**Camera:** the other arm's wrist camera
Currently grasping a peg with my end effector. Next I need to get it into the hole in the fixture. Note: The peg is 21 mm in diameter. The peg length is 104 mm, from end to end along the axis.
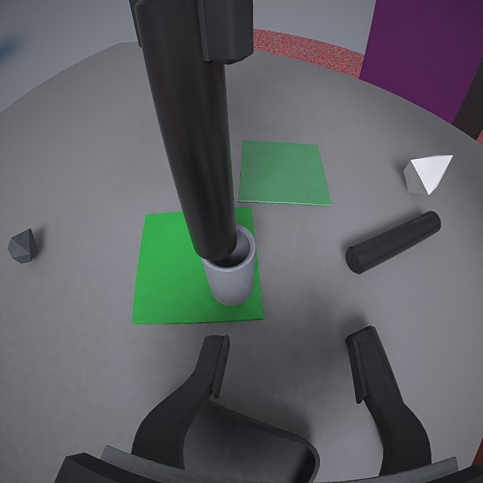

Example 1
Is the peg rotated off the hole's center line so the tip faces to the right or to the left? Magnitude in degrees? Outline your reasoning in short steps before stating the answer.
Tip at [215, 244]
50 mm back along its center line: [199, 157]
If it were straight, that would be at [201, 163]
The difference has a component of 1.4 px to the left
At about 3.02 px/mm, that's 1.4 / 3.02 = 0.5 mm
Its rear end leans asin(0.5 / 50) = 1° that way, so its tip points to the right
So: Right, 1°
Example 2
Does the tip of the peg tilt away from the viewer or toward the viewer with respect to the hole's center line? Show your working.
If it were straight, the peg would be seen about 32° from end-on
It's seen about 37° from end-on
Its rear end leans 37 - 32 = 5° away from the viewer, so its tip points toward the viewer
So: Toward
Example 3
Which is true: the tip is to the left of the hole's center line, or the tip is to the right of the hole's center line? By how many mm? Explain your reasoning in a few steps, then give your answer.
Tip at [215, 244], hole at [227, 245]
Gap along the axis ≈ 1.0 mm
Pushed straight in, it lands at [215, 245]
Its miss has a component of 11.6 px to the left
Scale that way ≈ 2.07 px/mm
Offset = 11.6 / 2.07 = 5.6 mm
So: Left, 5.6 mm
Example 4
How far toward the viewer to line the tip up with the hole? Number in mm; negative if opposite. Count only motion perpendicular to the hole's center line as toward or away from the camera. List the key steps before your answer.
Tip at [215, 244], hole at [227, 245]
Gap along the axis ≈ 1.0 mm
Pushed straight in, it lands at [215, 245]
Its miss has a component of 1.7 px away from the viewer
Scale that way ≈ 1.77 px/mm
Offset = 1.7 / 1.77 = 1.0 mm
So: 1.0
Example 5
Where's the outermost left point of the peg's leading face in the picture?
[198, 246]
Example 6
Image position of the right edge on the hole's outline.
[250, 241]
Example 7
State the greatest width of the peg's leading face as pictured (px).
35 px
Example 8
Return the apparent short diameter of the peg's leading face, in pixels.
28 px
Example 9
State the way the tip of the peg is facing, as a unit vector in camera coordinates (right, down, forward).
[0.03, 0.59, 0.80]
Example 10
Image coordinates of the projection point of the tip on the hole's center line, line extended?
[227, 244]
